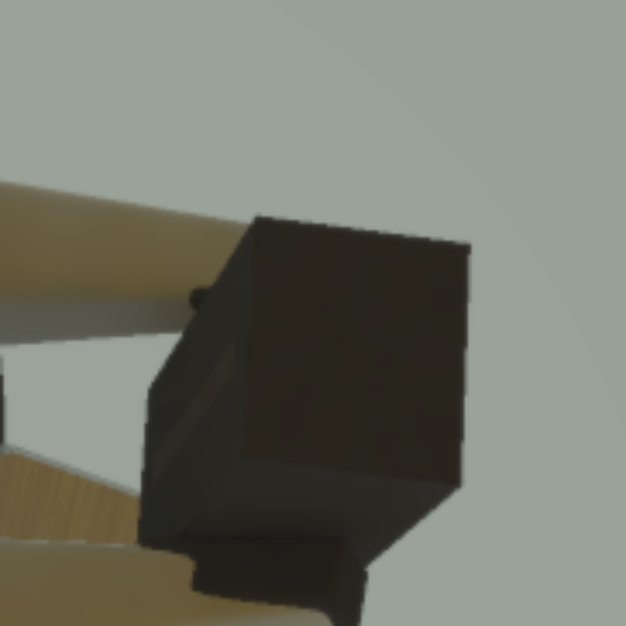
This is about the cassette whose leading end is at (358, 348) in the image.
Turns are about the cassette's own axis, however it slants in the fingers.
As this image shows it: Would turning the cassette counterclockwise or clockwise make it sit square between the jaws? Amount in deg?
7° clockwise
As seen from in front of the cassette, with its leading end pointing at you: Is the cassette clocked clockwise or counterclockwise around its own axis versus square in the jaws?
counterclockwise
